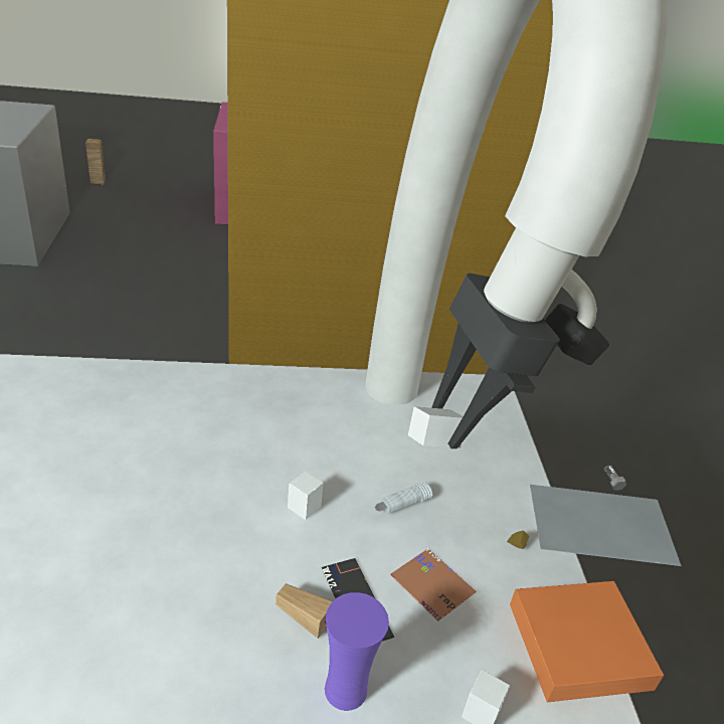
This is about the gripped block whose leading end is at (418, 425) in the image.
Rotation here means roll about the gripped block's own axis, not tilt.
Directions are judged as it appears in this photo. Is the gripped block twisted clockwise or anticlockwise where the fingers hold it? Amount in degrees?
Anticlockwise, 25°
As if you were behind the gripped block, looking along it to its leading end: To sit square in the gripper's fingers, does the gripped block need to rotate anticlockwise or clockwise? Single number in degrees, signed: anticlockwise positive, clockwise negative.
+25
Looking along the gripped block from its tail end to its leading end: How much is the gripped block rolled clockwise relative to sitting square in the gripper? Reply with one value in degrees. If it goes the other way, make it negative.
+25
